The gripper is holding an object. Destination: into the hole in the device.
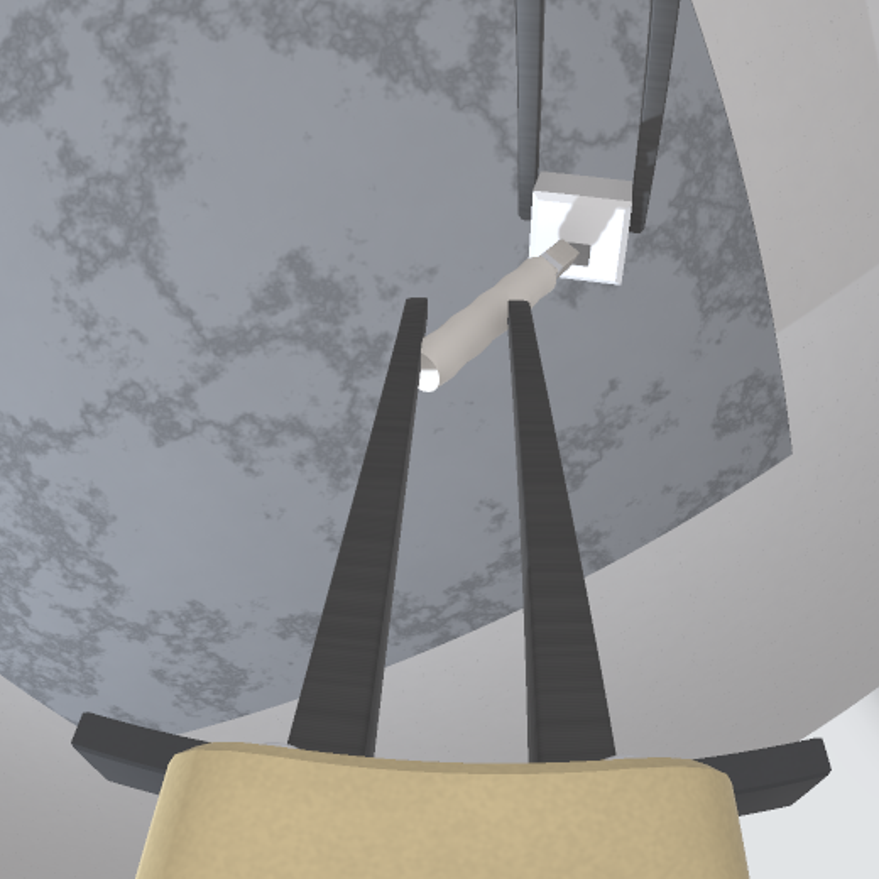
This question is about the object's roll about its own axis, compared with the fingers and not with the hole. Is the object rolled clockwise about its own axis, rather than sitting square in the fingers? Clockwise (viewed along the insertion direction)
yes
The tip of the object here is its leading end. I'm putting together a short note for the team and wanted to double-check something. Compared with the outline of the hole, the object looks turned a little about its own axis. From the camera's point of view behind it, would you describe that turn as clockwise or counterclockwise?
Clockwise
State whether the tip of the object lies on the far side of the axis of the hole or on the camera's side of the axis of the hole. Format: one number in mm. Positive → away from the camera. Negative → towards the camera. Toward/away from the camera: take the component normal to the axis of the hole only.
-0.9
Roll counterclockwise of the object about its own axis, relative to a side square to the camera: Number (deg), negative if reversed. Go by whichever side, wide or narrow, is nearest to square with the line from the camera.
14
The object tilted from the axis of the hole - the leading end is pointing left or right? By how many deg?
21° right
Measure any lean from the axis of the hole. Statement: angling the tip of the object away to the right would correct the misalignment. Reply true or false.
false
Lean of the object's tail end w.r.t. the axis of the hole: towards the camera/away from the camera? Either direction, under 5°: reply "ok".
ok
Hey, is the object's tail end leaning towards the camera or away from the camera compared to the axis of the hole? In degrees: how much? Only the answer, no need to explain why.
3° away
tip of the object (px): (565, 253)
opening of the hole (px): (577, 254)
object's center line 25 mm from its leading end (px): (527, 284)
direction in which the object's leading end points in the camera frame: [0.58, -0.38, 0.71]
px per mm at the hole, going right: 3.1
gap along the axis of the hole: 2.6 mm
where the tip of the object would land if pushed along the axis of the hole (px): (566, 249)
